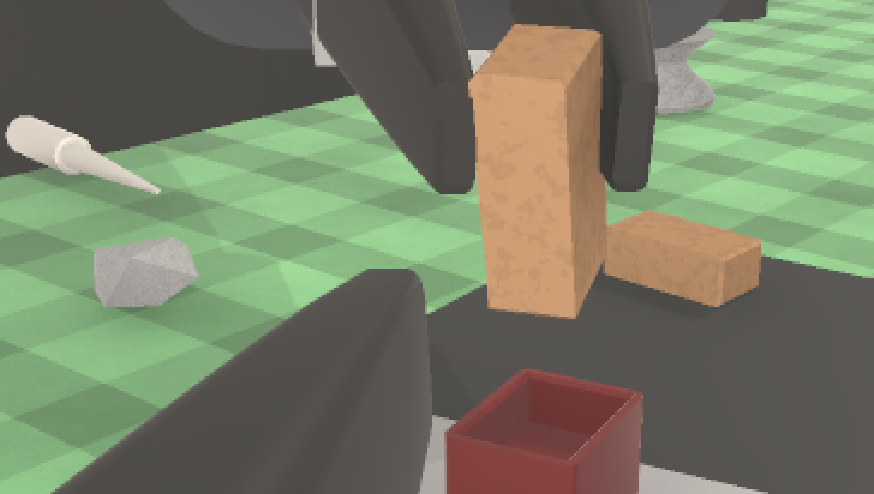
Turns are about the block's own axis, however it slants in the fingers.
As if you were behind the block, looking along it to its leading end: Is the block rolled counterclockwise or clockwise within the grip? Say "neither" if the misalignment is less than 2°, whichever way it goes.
clockwise
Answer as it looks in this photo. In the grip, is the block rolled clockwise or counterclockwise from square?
clockwise
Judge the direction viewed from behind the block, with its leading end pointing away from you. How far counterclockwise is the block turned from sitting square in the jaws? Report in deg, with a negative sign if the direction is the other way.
-26.4
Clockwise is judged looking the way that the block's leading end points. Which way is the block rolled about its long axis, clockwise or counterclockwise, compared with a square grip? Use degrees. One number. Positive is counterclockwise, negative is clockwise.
-26.4
